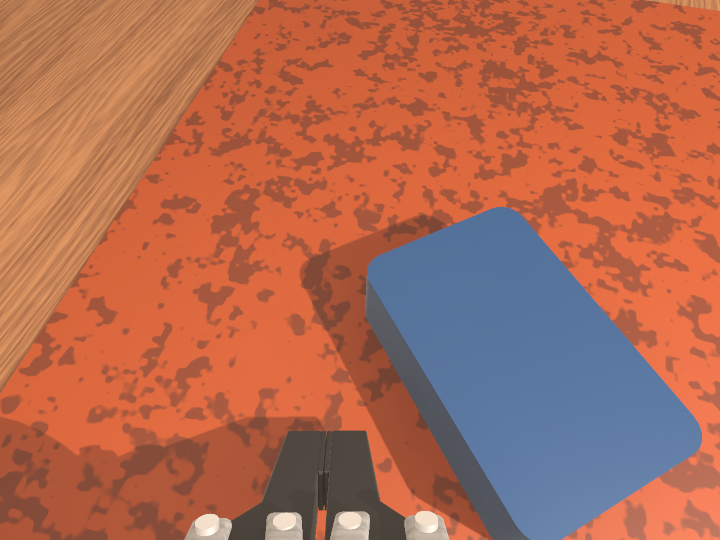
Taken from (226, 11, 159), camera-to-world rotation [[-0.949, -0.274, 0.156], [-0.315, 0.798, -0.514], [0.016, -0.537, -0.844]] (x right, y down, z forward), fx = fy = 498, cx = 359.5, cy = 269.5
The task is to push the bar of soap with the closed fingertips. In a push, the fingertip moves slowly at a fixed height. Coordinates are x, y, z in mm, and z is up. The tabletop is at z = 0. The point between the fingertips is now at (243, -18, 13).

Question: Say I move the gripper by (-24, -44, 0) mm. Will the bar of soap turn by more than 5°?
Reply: Yes.
